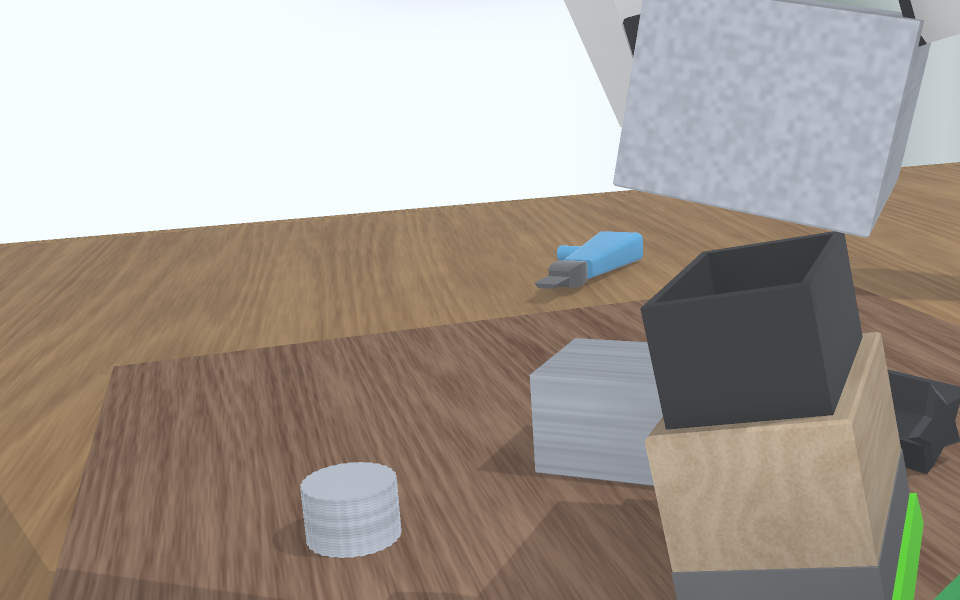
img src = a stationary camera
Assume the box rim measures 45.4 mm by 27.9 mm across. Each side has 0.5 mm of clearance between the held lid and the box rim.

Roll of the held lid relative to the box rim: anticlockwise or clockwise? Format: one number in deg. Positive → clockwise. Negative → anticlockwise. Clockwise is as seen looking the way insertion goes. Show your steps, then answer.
Across its leading end, its midline runs from (662, 161) to (885, 205)
Matched to the box rim, that would run from (662, 161) to (885, 205)
So it's rolled about 0°
=> 0
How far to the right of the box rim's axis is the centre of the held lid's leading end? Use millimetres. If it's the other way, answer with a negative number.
5.5
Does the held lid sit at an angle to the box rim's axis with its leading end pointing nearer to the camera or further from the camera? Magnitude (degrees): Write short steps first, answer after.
If it were straight, the held lid would be seen about 83° from end-on
It's seen about 80° from end-on
Its rear end leans 83 - 80 = 3° nearer to the camera, so its leading end points further from the camera
=> Further, 3°
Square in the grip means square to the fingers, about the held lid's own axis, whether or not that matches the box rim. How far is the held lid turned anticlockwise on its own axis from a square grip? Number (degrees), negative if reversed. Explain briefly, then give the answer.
Across its leading end, its midline runs from (662, 161) to (885, 205)
Square in the fingers, that would run from (687, 158) to (865, 211)
So it's rolled about 29° anticlockwise
=> 29
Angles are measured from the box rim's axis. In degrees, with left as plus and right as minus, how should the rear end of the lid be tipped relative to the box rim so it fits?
+21°
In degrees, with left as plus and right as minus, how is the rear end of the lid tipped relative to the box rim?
-21°
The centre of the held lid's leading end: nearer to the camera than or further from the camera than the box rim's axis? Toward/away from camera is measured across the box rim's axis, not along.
Nearer
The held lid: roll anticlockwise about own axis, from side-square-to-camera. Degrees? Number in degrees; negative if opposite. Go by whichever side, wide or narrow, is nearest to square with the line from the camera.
-8
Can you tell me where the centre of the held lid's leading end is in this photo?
(770, 182)
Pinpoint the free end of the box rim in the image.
(749, 266)
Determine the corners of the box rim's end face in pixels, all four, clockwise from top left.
(640, 308), (702, 251), (843, 229), (809, 285)
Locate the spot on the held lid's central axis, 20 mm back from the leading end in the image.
(800, 36)
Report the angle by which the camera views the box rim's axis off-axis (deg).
79°
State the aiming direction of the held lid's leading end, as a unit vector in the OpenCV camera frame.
[-0.13, 0.94, 0.31]
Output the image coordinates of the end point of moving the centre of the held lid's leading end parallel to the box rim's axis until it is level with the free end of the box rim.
(794, 315)
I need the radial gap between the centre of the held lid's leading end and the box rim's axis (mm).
43.6 mm
